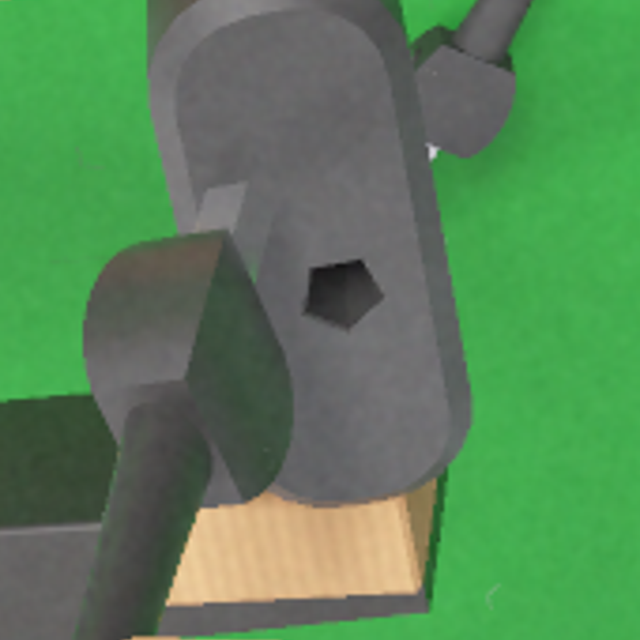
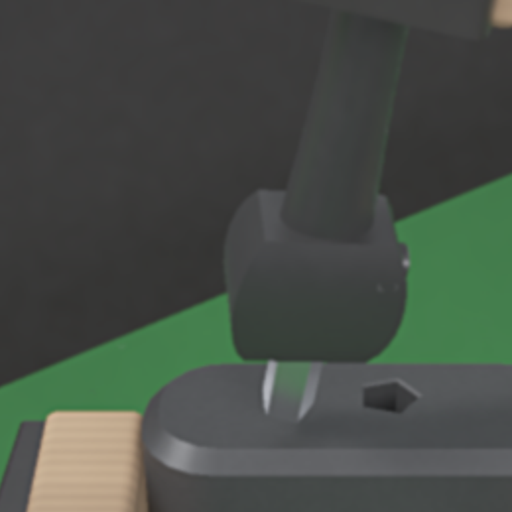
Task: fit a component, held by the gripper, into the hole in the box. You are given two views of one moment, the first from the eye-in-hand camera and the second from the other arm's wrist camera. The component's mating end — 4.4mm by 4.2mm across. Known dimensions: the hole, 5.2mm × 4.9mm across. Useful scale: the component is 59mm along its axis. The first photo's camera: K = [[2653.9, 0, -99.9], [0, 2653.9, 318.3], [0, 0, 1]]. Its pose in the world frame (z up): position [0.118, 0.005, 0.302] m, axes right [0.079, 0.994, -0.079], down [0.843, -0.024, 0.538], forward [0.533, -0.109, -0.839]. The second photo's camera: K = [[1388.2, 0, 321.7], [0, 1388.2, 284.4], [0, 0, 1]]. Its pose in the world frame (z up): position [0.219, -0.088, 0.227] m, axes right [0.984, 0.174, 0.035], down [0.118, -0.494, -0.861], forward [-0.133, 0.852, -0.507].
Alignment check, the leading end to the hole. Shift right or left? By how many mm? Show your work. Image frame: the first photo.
Leading end at [237, 207], hole at [343, 295]
Gap along the axis ≈ 2.6 mm
Pushed straight in, it lands at [236, 187]
Its miss has a component of 95.3 px left
Scale that way ≈ 15.84 px/mm
Offset = 95.3 / 15.84 = 6.0 mm
Answer: right, 6.0 mm
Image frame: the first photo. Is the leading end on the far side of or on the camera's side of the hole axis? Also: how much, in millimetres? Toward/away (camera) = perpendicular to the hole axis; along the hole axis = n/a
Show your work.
The first photo: leading end at [237, 207], hole at [343, 295]
The second photo: leading end at [286, 404], hole at [388, 395]
Let g be the gap along the axis, d the offset away from the first photo's camera, and s the offset to the right in the first photo
s ≈ -6.0 mm
In the first photo it looks -6.3 mm out along the axis: 0.5 g + 0.86 d + 0.03 s = -6.3
In the second photo it looks -1.1 mm out along the axis: 0.82 g - 0.02 d + 0.56 s = -1.1
Solving: g = 2.5 mm, d = -8.6 mm
Answer: camera's side, 8.6 mm
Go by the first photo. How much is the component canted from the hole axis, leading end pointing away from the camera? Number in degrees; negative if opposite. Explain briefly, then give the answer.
Leading end at [237, 207]
30 mm back along its center line: [137, 555]
If it were straight, that would be at [255, 475]
The difference has a component of 84.2 px away from the camera
At about 15.44 px/mm, that's 84.2 / 15.44 = 5.5 mm
Its tail end leans asin(5.5 / 30) = 11° that way, so its leading end points towards the camera
Answer: -11
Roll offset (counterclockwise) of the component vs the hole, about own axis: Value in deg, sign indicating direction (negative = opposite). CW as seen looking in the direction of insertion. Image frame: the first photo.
+8
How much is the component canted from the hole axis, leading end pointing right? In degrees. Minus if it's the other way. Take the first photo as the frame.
+13
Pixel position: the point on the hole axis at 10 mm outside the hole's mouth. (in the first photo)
[353, 376]
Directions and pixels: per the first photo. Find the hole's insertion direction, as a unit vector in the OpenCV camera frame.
[0.08, -0.51, 0.86]
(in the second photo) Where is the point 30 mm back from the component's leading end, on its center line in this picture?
[346, 130]
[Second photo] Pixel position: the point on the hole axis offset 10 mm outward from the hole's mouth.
[391, 299]
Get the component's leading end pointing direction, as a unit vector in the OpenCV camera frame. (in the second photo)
[-0.16, 0.71, 0.69]
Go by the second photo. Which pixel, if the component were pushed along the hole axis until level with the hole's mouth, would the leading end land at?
[286, 429]
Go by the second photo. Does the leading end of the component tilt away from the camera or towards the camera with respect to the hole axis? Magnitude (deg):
away, 14°
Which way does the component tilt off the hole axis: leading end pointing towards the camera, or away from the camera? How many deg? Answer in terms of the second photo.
away, 14°
